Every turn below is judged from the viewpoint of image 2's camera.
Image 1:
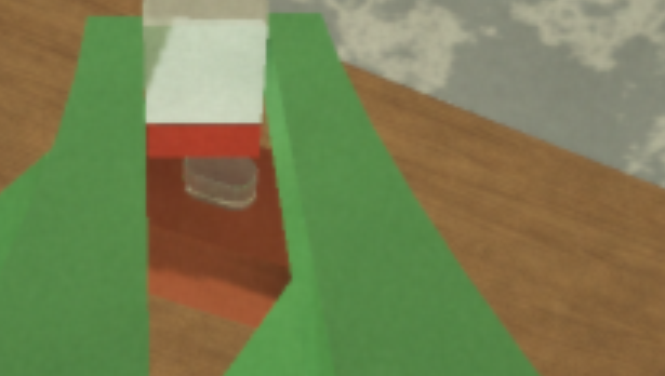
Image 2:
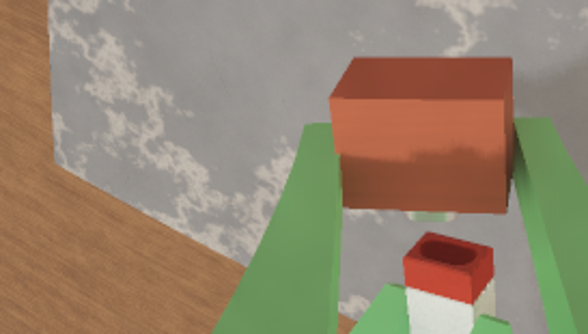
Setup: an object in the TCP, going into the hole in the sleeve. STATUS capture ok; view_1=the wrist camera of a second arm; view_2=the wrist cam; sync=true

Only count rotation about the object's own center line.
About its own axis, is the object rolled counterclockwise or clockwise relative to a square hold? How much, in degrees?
Clockwise, 13 degrees

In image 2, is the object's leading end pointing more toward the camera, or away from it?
Away
